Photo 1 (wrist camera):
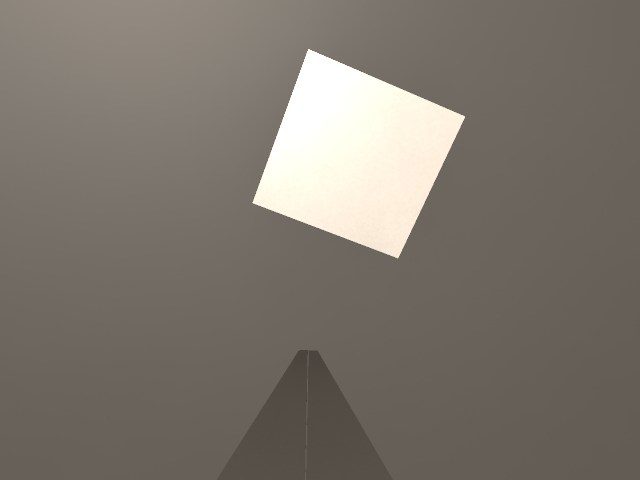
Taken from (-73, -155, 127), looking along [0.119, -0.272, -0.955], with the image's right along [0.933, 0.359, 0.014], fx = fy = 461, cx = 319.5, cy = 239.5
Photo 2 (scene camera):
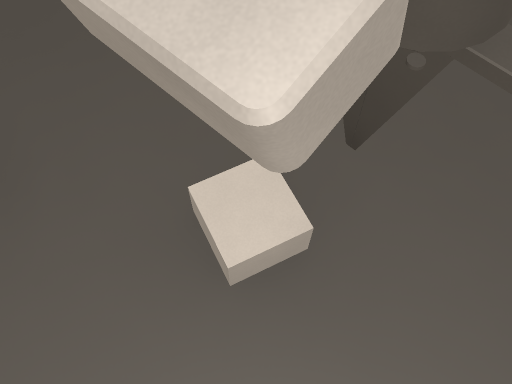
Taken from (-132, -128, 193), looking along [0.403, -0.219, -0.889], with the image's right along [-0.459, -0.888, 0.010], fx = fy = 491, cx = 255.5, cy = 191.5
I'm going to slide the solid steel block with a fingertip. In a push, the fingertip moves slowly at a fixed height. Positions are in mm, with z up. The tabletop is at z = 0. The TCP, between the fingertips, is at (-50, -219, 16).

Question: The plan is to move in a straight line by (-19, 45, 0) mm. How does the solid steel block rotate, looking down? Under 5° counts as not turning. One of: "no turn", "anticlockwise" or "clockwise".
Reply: clockwise

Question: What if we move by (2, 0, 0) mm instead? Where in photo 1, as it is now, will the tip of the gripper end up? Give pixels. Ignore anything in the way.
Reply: (314, 358)
